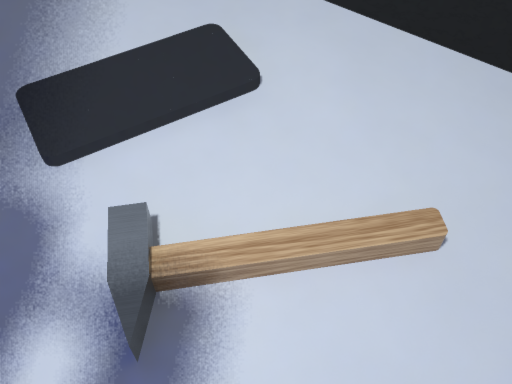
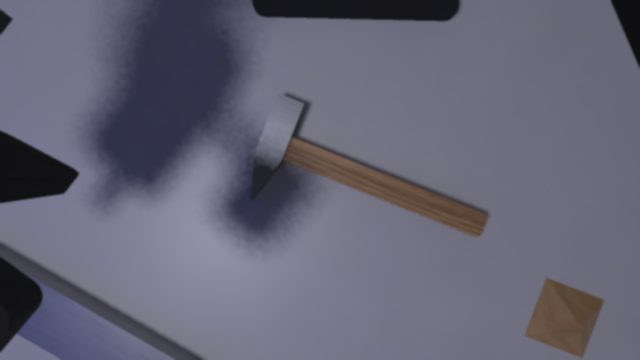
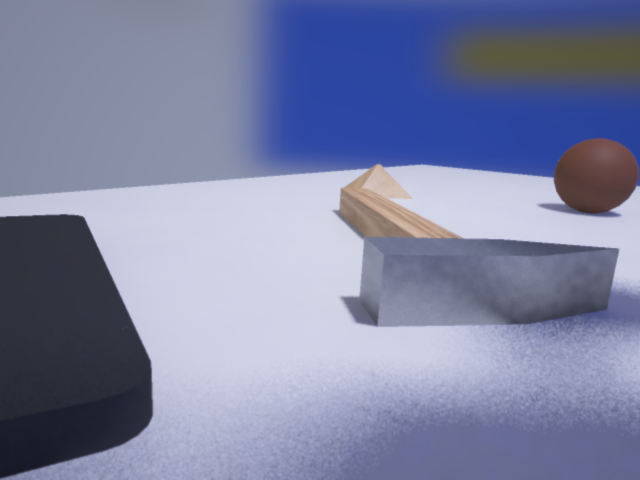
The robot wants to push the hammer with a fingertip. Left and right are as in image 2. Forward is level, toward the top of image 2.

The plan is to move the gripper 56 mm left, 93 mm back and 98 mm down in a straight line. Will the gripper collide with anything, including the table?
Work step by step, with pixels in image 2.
Path of the gripper's tip: (70, 181) to (57, 309)
Height above the table: 117 mm to 19 mm
After 139 mm, a finger hits the steel bar at (51, 308).
Answer: Yes
